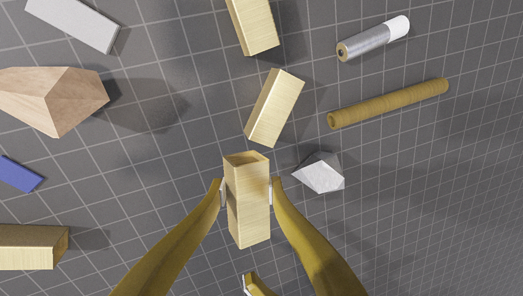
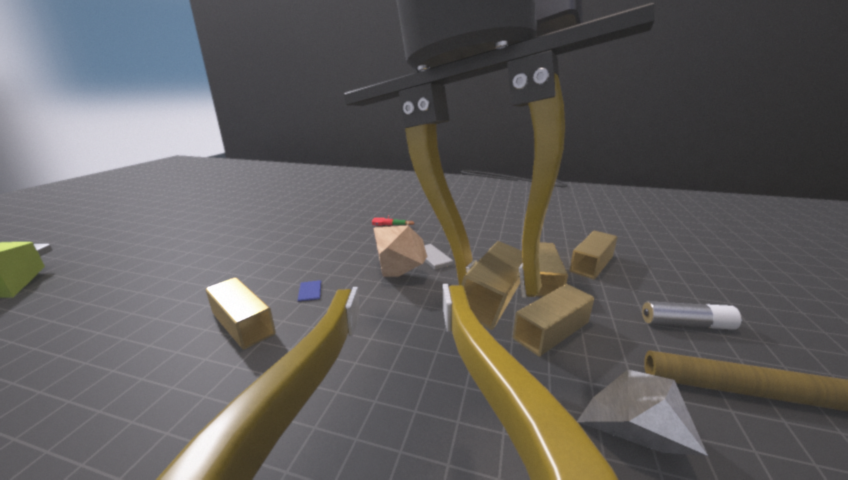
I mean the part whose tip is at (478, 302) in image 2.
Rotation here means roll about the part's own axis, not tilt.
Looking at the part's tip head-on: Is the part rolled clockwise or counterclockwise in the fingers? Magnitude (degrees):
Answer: clockwise, 26.0°
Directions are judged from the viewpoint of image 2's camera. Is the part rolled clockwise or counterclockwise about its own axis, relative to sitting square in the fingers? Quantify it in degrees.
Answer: clockwise, 26.0°
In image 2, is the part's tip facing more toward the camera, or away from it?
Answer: toward
